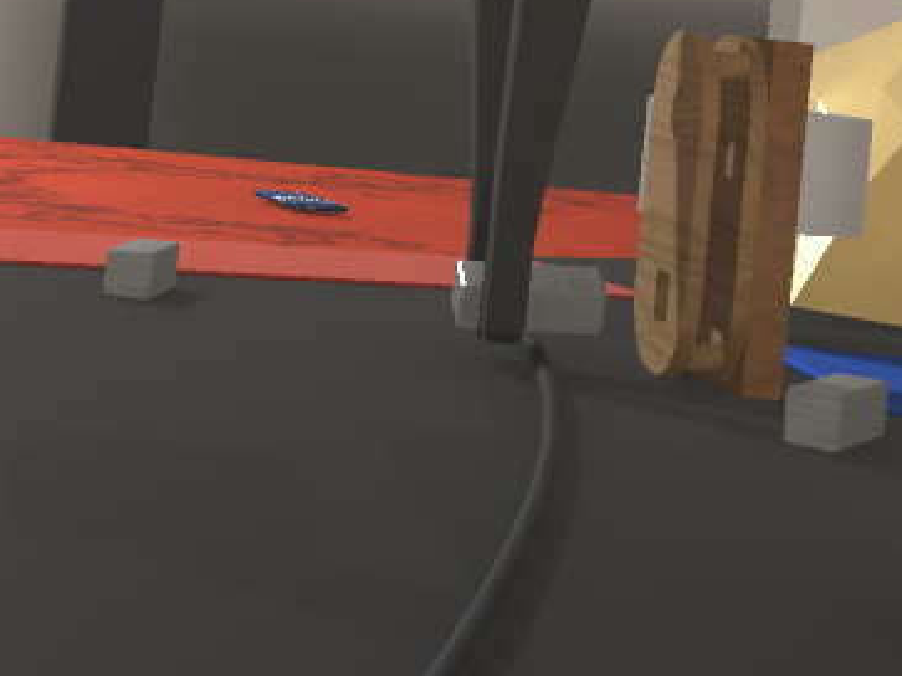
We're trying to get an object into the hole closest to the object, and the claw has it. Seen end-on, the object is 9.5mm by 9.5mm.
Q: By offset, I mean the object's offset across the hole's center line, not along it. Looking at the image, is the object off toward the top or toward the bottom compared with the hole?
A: It's off toward the bottom of the image.

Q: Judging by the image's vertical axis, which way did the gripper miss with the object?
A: Down

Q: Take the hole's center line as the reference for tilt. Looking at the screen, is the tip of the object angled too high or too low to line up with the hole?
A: Too high

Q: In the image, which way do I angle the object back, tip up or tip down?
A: Tip down

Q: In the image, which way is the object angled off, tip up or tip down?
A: Tip up
